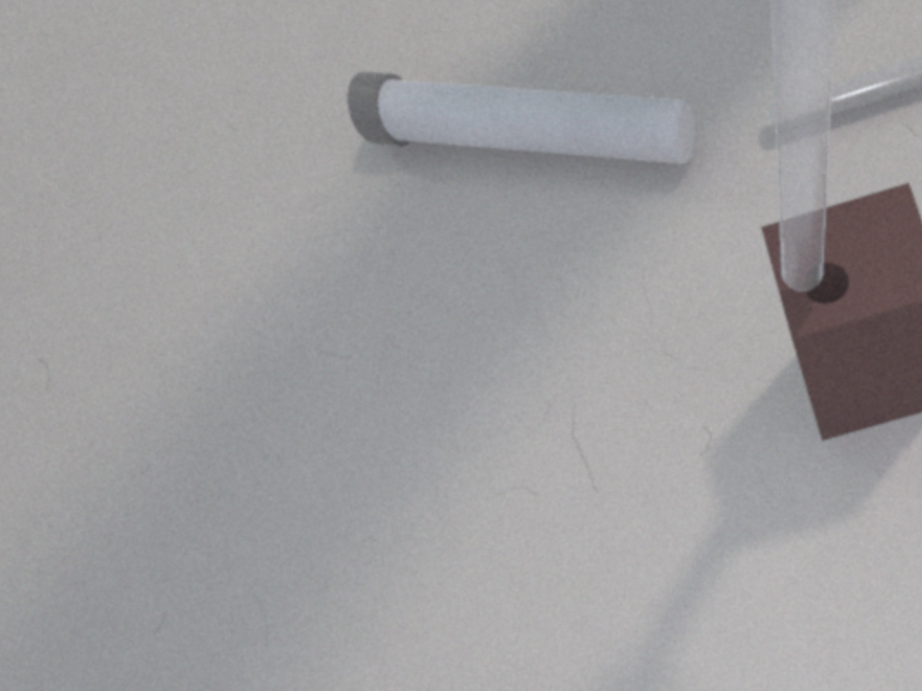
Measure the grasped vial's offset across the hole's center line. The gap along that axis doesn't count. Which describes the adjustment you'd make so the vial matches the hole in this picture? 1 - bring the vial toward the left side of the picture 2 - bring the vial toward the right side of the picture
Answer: 2
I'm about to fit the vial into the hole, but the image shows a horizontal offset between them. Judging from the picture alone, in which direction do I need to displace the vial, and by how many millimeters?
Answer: Right, 4 mm.
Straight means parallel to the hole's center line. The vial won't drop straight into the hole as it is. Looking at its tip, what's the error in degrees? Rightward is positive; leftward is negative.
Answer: -7.2°
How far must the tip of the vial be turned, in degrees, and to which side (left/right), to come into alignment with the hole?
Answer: 7.2 degrees, right
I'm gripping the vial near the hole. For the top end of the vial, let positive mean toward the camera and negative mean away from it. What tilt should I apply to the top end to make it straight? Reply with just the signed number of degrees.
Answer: -1.9
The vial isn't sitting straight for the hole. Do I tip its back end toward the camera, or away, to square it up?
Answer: Away
